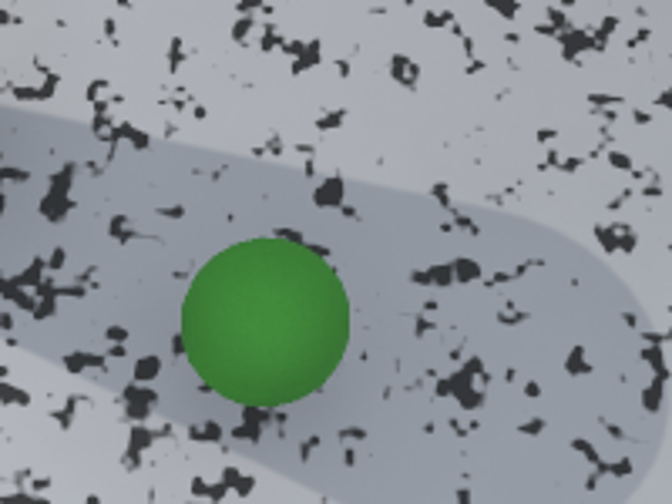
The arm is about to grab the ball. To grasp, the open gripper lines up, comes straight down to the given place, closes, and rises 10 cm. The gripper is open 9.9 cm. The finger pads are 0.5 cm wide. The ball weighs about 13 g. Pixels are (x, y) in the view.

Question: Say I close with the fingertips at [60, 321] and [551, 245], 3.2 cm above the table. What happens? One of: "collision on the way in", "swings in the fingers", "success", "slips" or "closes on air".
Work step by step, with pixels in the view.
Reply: Way in: clear.
The fingers overlap it by 0.3 cm from their tips.
They meet a corner or a slope.
That's too steep for friction to hold.
Answer: slips
